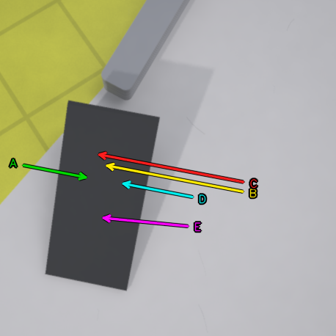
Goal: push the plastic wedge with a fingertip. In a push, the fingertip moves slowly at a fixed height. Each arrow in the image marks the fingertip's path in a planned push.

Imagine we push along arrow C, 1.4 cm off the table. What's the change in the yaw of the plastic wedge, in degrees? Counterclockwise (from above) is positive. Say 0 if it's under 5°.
37
